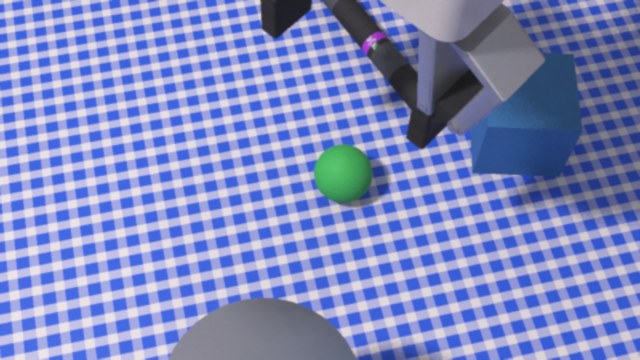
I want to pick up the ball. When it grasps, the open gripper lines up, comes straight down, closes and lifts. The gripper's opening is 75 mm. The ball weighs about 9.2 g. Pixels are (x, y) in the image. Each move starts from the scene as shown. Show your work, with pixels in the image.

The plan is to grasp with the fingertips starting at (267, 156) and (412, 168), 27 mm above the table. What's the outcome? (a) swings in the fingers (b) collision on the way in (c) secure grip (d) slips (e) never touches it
Way in: clear.
The fingers overlap it by 4 mm from their tips.
They meet a corner or a slope.
That's too steep for friction to hold.
Answer: d

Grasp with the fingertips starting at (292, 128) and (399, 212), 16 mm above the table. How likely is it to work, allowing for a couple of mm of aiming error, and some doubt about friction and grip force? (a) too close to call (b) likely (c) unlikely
Way in: clear.
The fingers overlap it by 15 mm from their tips.
Width at the pads: 30 mm
Once gripped, the pads press on it about 10° from head-on.
Weight: about 9.2 g
Center of mass: (343, 173), 2 mm horizontally from the middle of where it's gripped
The pads can hold that.
Answer: b

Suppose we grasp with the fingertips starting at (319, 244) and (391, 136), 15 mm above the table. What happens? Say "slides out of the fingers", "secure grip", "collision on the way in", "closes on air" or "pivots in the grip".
Way in: clear.
The fingers overlap it by 16 mm from their tips.
Width at the pads: 30 mm
Once gripped, the pads press on it head-on.
Weight: about 9.2 g
Center of mass: (343, 173), 7 mm horizontally from the middle of where it's gripped
The pads can hold that.
Answer: secure grip

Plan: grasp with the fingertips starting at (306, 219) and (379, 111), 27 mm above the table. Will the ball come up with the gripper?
Way in: clear.
The fingers overlap it by 4 mm from their tips.
They meet a corner or a slope.
That's too steep for friction to hold.
Answer: No.
